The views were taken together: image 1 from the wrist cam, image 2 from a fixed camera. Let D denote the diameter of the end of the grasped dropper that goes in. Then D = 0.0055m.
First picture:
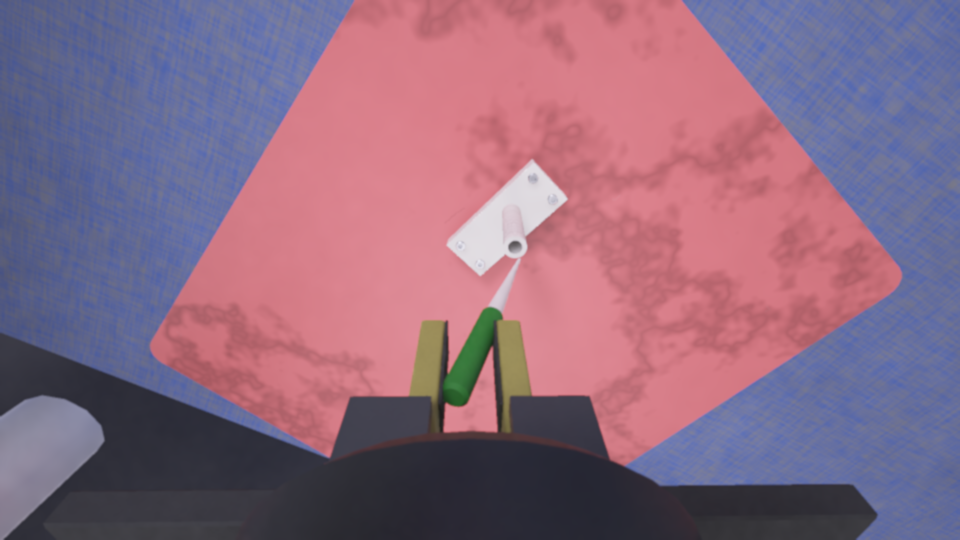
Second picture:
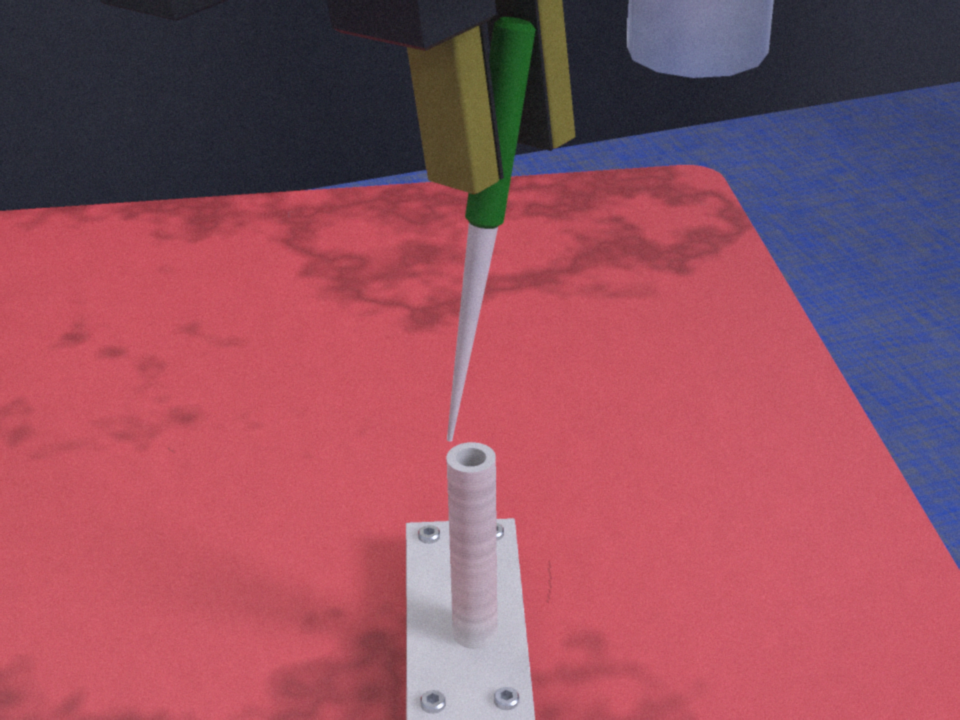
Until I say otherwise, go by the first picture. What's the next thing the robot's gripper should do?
Swing the grasped dropper's rear end 13 deg right and 2 deg away from the camera, pivoting on its leading end. Move the grasped dropper 1.2 mm left and 4.4 mm towards the camera. Then guide it straight in.
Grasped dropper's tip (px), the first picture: (519, 259)
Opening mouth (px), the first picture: (515, 247)
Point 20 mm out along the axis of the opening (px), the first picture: (517, 267)
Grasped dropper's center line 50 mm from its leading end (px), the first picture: (489, 322)
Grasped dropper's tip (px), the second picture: (449, 440)
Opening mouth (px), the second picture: (471, 457)
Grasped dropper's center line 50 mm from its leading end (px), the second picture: (487, 202)
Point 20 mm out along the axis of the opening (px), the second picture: (469, 374)
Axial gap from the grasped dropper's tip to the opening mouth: 3.2 mm
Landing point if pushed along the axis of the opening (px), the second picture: (449, 452)
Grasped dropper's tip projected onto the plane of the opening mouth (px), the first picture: (518, 256)
